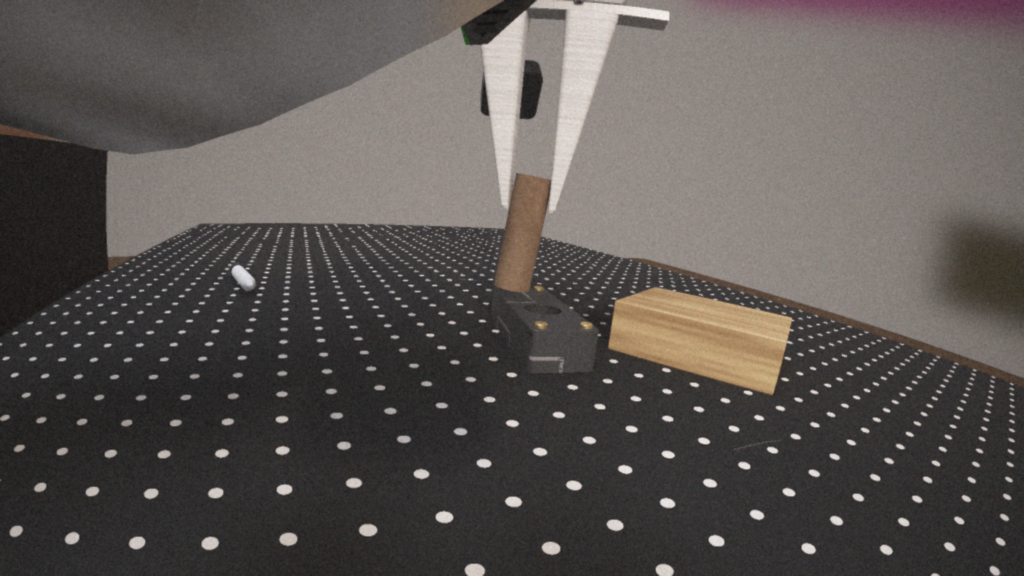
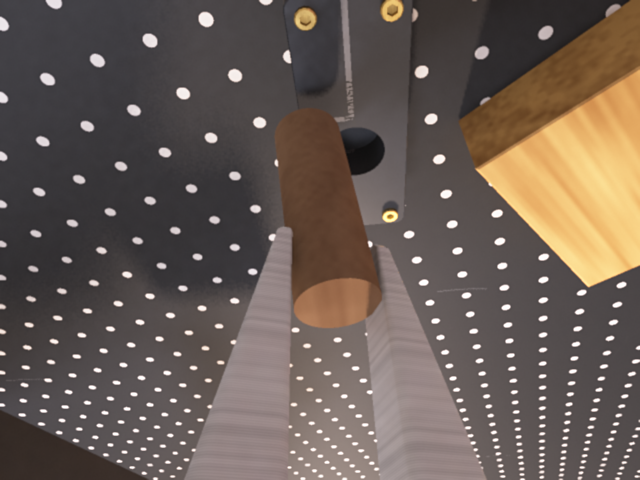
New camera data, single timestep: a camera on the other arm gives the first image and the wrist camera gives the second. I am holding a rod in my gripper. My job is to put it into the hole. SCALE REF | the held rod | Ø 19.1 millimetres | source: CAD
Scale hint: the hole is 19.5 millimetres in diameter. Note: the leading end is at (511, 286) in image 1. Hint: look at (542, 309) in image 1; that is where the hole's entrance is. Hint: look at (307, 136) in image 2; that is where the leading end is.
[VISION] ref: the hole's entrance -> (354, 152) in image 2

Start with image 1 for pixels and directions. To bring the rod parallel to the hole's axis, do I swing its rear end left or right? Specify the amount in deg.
left, 6 deg
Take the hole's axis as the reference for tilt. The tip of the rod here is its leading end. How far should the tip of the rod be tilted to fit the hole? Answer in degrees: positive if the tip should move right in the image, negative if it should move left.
+6°
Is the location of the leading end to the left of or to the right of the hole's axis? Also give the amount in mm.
left, 17 mm
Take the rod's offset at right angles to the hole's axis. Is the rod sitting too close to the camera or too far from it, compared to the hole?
Too far
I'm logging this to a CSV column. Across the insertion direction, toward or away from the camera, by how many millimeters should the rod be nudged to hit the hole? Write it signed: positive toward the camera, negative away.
9
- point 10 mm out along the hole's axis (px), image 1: (545, 290)
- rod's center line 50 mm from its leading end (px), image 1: (531, 193)
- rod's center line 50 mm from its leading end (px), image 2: (332, 272)
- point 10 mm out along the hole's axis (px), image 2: (357, 172)
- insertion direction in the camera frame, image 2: [-0.02, -0.75, 0.67]
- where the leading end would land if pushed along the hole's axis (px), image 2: (307, 120)
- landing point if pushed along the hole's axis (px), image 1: (510, 301)
